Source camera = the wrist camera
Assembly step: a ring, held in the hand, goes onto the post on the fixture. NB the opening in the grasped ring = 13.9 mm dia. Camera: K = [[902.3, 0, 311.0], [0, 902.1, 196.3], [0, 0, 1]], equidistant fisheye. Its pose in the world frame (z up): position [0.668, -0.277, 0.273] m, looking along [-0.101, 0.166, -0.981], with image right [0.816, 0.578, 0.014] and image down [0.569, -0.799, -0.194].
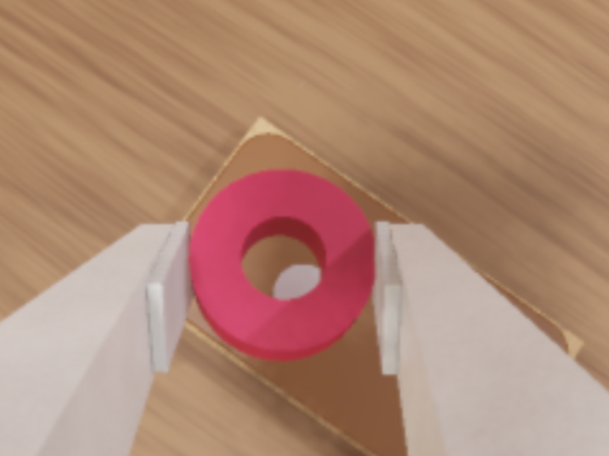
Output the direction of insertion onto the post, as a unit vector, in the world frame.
[0.00, 0.00, -1.00]
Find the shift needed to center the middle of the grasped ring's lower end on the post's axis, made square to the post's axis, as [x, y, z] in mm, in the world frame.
[3.0, 2.9, 0.0]
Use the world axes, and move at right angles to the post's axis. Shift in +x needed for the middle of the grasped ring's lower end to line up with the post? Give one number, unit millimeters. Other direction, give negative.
3.0
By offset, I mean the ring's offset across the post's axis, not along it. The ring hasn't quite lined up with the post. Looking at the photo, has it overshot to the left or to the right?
It has overshot to the left.
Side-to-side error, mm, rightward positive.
-4.2 mm
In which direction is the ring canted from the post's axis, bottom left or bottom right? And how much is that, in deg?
left, 4 degrees
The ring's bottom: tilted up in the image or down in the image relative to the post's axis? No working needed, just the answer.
down
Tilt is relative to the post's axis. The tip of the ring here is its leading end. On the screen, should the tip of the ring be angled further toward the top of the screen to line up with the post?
Yes
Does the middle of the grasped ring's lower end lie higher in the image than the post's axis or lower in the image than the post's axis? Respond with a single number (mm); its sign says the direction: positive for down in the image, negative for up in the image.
0.6
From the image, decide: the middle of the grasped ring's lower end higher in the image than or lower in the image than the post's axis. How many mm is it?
lower, 0.6 mm
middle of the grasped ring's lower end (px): x=280, y=274
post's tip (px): x=303, y=293
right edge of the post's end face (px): x=332, y=293
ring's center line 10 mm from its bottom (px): x=283, y=258
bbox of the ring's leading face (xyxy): [191, 191, 367, 361]
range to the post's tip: 20.1 cm
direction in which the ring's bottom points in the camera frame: [-0.09, 0.33, 0.94]
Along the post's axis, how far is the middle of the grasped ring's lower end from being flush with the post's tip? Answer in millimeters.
Hard to tell when looking along the axis: probably 27 to 48 mm. A side view would settle it.
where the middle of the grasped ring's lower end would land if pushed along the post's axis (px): x=284, y=296
